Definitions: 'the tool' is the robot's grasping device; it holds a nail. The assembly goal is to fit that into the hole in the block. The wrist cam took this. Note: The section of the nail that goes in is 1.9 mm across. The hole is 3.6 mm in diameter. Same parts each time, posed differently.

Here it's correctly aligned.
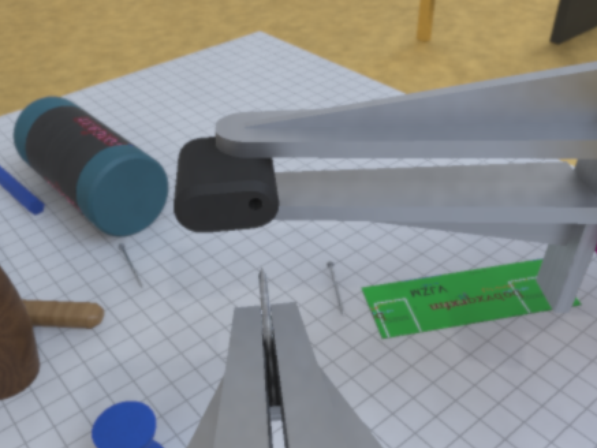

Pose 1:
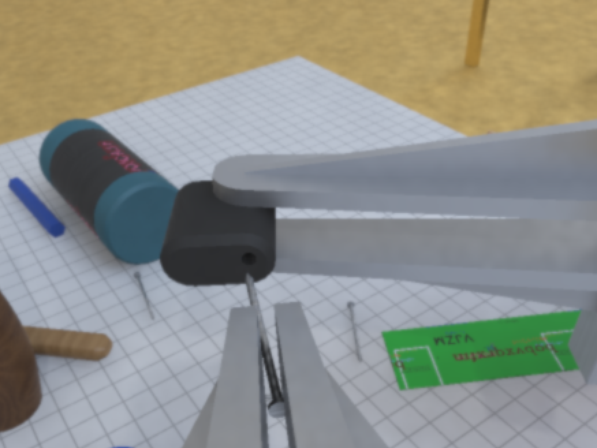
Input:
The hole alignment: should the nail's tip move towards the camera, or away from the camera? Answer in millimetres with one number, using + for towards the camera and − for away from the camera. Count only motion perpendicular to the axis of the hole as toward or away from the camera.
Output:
-1.0

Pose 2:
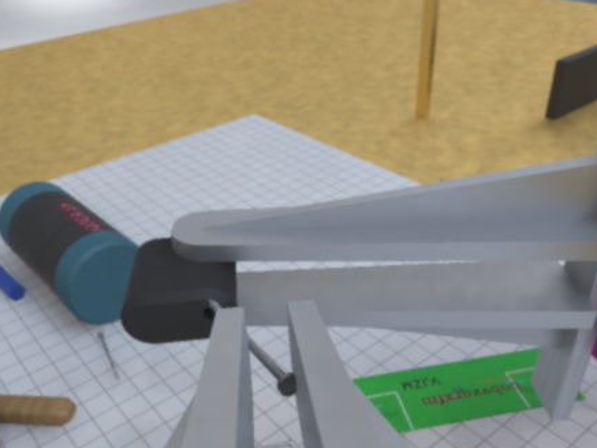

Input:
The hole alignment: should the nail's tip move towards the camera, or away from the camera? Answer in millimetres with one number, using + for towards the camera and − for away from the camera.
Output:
-5.6
